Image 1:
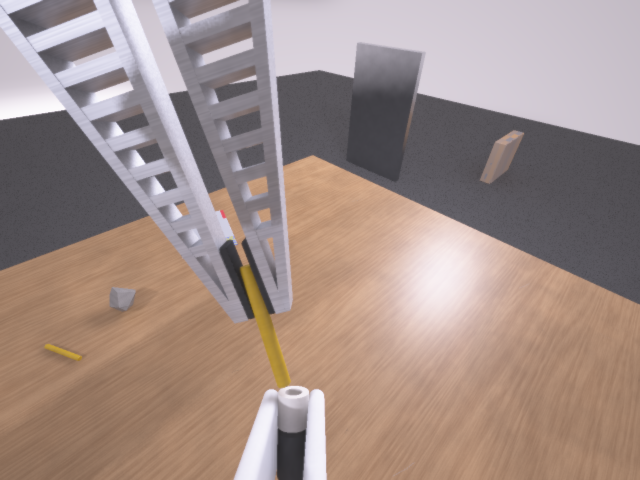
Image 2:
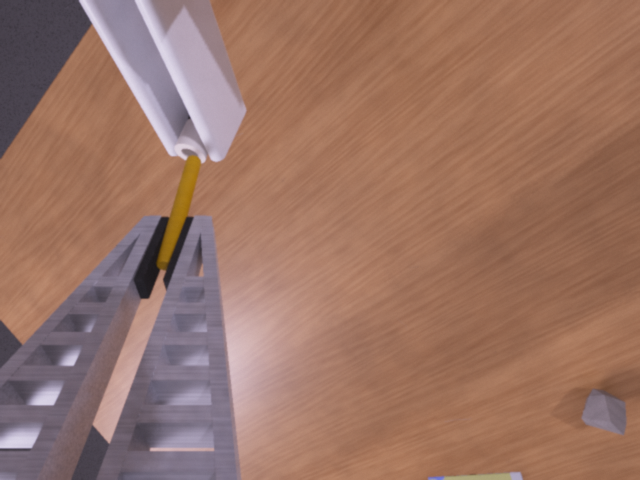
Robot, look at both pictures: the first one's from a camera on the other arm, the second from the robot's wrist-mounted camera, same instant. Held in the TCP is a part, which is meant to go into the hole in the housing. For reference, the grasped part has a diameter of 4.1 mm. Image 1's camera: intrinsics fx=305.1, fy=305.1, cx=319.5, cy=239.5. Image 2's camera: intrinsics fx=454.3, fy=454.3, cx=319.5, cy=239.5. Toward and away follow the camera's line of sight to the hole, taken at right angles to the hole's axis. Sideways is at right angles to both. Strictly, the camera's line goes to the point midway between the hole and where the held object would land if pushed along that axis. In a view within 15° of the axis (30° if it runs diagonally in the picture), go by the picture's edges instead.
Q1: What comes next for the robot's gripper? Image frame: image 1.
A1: Swing the part's tail end 17° to the right and 12° further from the camera, pivoting on its tip. Shift the part 2.7 mm to the right and 0.6 mm further from the camera. Then slide it straight in.
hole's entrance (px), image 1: [293, 391]
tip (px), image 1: [284, 384]
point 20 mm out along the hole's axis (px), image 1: [294, 322]
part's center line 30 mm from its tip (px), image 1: [253, 288]
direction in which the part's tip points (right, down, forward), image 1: [0.26, 0.95, 0.15]
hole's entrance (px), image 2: [189, 154]
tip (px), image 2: [194, 160]
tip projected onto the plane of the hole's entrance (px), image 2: [197, 153]
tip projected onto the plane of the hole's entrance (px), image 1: [284, 393]
